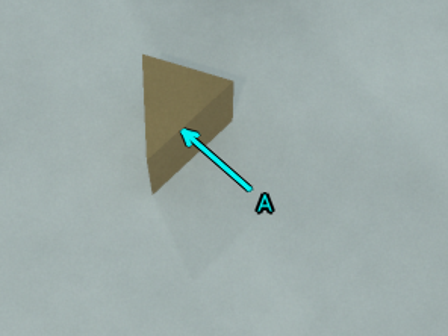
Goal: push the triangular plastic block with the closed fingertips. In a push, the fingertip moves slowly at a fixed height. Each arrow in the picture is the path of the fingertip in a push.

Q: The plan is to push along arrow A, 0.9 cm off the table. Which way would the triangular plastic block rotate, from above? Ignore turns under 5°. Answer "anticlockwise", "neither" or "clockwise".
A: neither
